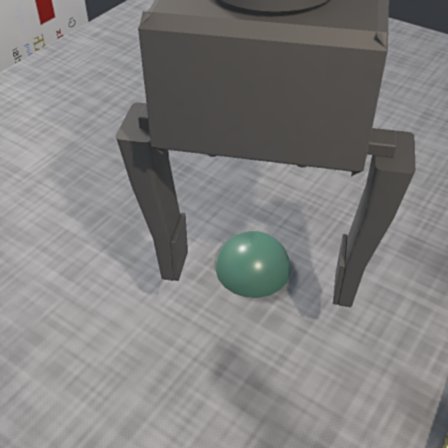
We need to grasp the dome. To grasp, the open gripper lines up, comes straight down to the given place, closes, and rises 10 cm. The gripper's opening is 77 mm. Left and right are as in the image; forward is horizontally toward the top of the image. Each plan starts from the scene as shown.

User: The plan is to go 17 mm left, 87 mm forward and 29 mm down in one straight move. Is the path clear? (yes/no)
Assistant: yes

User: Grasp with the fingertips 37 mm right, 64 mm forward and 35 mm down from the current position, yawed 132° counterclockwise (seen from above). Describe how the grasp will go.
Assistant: The fingers miss it, and close on air.

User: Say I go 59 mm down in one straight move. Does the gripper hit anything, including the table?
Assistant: Yes.
